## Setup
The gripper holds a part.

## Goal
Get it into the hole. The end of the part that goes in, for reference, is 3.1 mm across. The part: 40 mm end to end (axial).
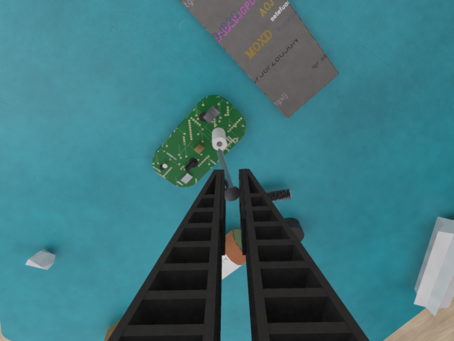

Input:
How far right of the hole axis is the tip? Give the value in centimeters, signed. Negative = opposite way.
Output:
-0.06
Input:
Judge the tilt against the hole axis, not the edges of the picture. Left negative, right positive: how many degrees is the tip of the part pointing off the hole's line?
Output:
-5°
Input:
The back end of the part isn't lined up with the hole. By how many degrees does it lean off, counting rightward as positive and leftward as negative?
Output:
+5°
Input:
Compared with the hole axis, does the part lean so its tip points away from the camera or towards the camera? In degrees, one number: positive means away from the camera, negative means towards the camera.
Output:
0
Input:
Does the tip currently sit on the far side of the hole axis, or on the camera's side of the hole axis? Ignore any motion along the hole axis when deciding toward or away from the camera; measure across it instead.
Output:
camera's side
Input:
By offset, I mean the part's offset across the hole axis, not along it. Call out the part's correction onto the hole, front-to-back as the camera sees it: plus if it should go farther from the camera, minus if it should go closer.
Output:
+3.1 mm
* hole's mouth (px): (219, 144)
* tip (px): (218, 148)
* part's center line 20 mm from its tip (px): (224, 167)
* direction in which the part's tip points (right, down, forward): [-0.15, -0.52, 0.84]
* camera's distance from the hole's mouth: 14.7 cm
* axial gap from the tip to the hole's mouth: 1.15 cm
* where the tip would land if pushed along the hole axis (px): (218, 139)
